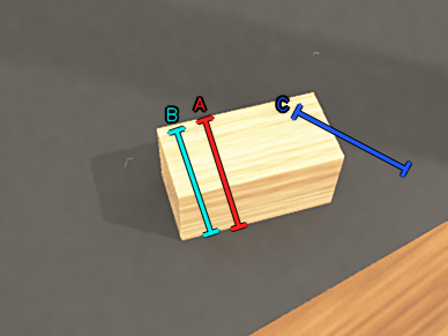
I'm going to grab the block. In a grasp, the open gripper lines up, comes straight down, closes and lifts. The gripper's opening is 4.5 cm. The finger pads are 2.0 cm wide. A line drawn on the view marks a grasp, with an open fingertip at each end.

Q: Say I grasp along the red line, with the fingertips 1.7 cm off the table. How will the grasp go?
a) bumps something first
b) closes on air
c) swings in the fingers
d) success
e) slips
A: d
